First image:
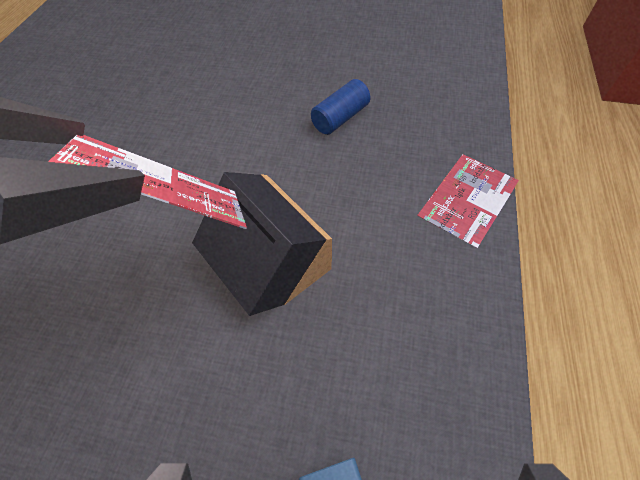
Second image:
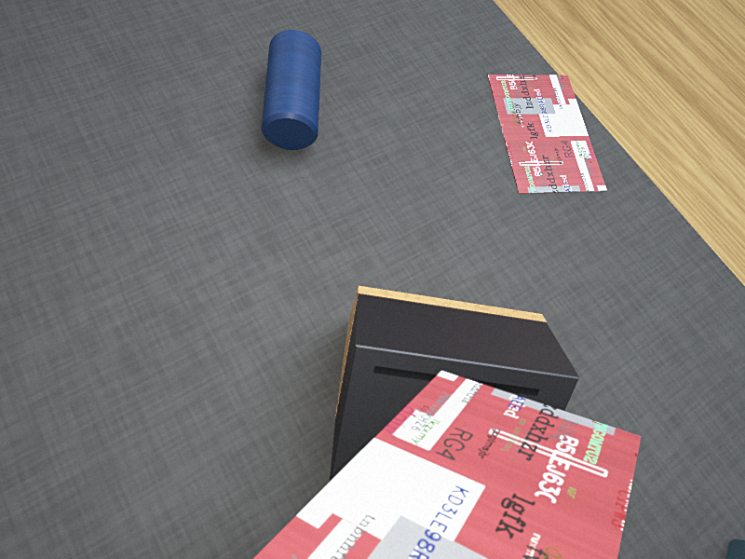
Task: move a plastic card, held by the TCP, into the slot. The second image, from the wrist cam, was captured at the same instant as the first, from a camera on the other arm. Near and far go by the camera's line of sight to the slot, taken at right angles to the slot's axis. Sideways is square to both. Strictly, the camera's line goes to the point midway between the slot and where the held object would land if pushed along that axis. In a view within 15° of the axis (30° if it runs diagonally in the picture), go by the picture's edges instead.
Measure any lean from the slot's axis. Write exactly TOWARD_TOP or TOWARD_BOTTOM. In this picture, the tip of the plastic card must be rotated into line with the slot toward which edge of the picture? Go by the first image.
TOWARD_TOP
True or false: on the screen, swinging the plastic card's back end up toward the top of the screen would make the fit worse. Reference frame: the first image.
True
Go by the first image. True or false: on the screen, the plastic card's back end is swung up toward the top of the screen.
True
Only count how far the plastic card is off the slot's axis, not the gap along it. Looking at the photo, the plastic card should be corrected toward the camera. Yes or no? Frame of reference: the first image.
No
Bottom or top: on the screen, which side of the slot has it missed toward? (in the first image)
top
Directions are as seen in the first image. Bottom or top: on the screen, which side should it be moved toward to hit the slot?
bottom
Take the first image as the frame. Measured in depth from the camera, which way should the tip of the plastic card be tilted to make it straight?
Away from the camera
